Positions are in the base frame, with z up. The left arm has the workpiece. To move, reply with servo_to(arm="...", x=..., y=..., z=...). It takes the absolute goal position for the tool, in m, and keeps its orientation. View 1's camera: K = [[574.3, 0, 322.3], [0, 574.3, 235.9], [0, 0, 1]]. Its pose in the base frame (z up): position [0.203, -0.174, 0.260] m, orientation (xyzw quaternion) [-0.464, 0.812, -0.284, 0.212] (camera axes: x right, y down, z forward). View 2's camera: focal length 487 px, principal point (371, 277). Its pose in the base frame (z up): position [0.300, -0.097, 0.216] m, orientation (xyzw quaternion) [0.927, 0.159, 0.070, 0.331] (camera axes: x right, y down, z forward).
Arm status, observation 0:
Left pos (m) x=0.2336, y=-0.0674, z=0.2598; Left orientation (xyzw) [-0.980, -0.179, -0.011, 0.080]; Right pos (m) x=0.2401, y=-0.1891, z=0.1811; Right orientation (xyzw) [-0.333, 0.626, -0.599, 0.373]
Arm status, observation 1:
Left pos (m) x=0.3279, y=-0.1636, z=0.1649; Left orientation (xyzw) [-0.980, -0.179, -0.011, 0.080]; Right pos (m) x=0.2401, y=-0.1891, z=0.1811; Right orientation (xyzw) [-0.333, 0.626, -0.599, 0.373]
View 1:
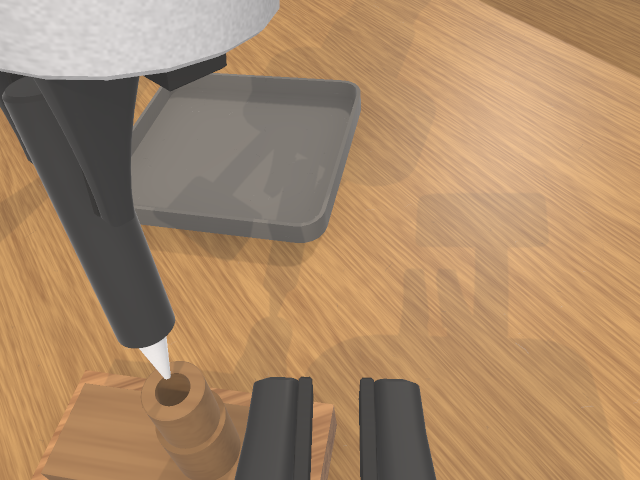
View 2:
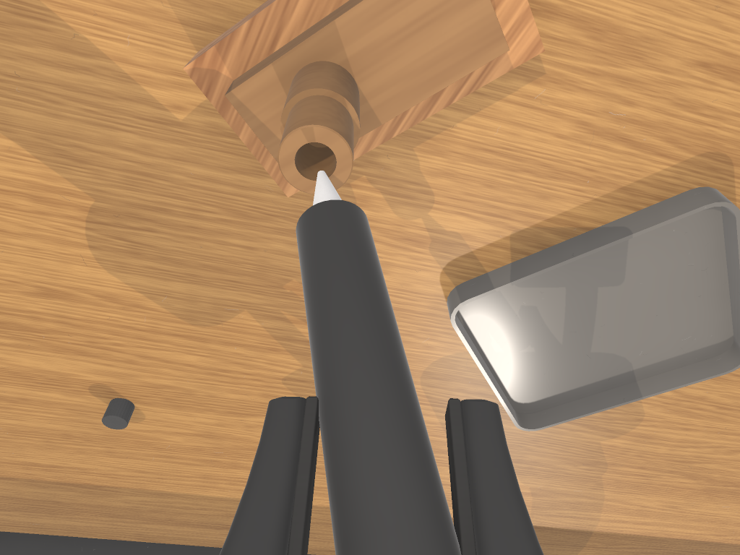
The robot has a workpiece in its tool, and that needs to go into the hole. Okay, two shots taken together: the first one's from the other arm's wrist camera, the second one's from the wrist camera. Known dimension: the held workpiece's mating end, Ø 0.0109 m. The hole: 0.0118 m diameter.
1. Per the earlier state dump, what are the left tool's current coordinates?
x=0.3279, y=-0.1636, z=0.1649

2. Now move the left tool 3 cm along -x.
servo_to(arm="left", x=0.2979, y=-0.1636, z=0.1649)
